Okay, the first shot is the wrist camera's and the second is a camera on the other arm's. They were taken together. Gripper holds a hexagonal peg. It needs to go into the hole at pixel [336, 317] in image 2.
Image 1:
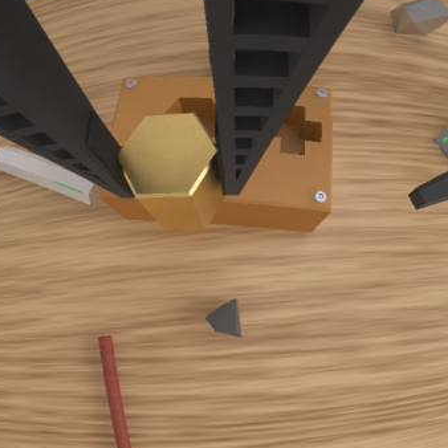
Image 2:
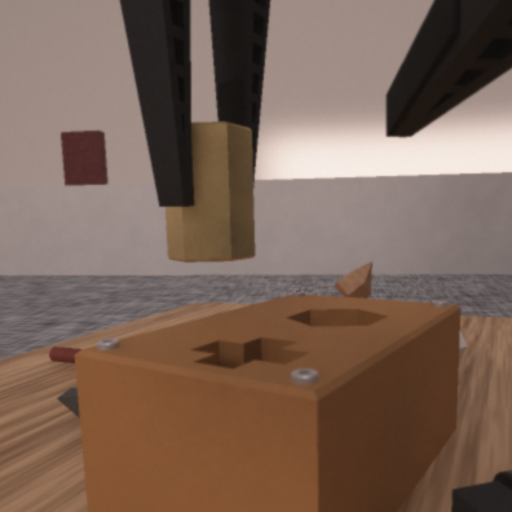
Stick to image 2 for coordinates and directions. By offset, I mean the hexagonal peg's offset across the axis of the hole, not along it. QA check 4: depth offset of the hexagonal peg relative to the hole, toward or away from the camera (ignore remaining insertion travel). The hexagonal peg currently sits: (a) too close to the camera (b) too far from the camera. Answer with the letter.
b
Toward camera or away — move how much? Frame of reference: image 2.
18.6 mm toward the camera.
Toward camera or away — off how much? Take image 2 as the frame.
18.6 mm away from the camera.
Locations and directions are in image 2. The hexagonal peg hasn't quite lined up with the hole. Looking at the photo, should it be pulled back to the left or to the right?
It should be pulled back to the right.
